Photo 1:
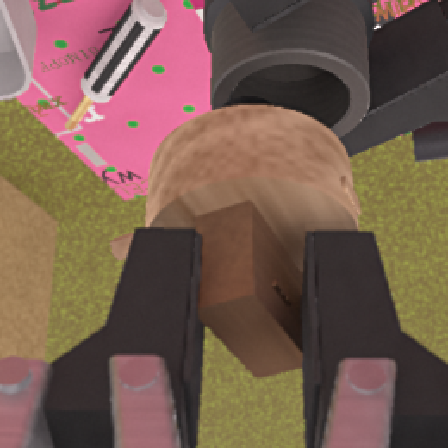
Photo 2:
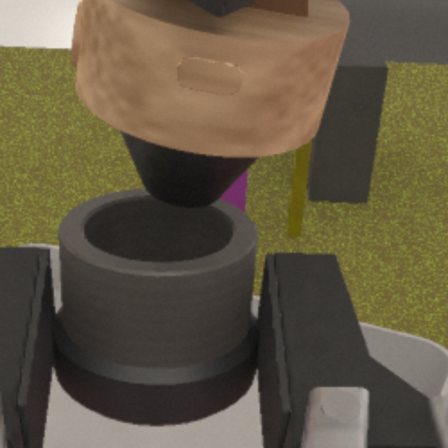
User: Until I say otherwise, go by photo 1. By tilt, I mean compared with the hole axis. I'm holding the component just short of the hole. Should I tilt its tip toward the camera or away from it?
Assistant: Toward the camera.

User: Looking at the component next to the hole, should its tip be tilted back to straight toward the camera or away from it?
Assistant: Its tip should be tilted back toward the camera.

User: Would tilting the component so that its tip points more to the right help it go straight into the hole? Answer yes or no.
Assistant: yes

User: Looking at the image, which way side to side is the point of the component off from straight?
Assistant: Left

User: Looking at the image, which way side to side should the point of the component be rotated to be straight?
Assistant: Right

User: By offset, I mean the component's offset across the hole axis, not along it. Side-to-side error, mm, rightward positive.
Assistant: -7.2 mm

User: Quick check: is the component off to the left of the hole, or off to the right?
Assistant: It's off to the left.

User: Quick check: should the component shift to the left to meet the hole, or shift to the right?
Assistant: It should shift to the right.
